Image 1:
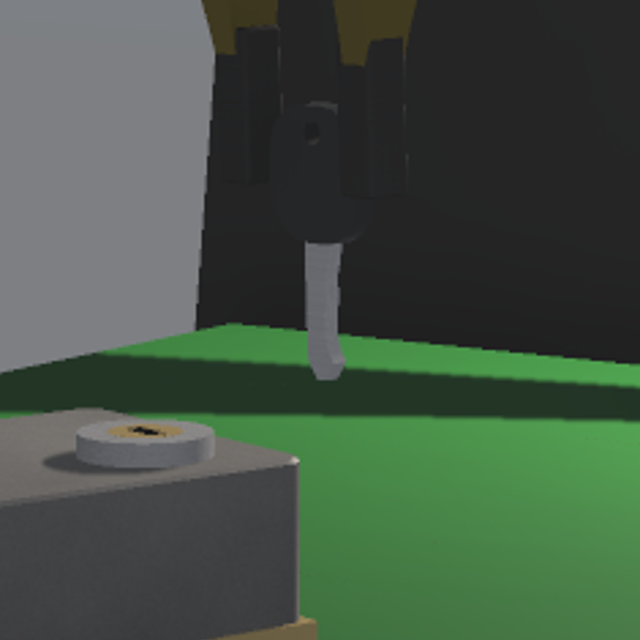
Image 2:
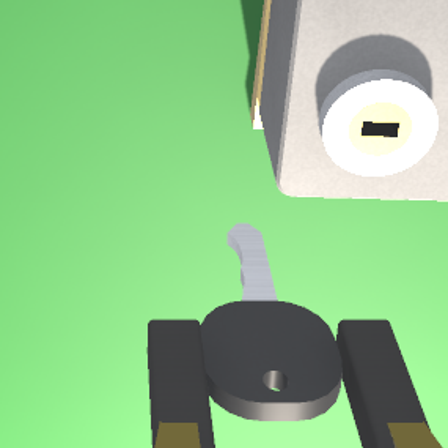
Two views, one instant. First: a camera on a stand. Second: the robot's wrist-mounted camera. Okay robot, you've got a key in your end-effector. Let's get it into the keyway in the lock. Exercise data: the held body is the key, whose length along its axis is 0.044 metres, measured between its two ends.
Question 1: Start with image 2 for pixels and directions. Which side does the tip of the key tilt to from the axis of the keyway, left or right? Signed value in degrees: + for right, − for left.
-1.3
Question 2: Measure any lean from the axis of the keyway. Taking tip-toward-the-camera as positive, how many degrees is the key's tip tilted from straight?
-1.8 degrees
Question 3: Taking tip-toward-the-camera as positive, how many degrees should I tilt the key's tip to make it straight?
1.8 degrees
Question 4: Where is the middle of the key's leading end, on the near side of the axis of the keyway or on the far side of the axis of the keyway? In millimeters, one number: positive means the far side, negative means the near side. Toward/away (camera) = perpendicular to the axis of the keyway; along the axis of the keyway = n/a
6.5
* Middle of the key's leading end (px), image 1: (327, 379)
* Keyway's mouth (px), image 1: (145, 431)
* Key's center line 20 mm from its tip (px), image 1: (324, 255)
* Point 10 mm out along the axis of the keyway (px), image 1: (145, 370)
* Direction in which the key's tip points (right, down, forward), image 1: [0.03, 1.00, 0.05]
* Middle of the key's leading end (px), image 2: (241, 228)
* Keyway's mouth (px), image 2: (380, 129)
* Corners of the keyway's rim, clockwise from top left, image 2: (362, 121), (399, 122), (397, 137), (360, 136)
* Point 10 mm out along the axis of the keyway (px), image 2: (393, 159)
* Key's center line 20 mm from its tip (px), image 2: (256, 300)
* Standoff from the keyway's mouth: 10.5 mm
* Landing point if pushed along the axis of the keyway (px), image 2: (236, 194)
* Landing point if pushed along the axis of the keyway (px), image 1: (327, 443)
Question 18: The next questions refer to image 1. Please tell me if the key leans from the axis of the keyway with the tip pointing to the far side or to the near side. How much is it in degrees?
0.8 deg to the far side
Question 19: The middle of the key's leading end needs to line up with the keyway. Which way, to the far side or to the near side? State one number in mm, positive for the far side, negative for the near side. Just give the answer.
11.4
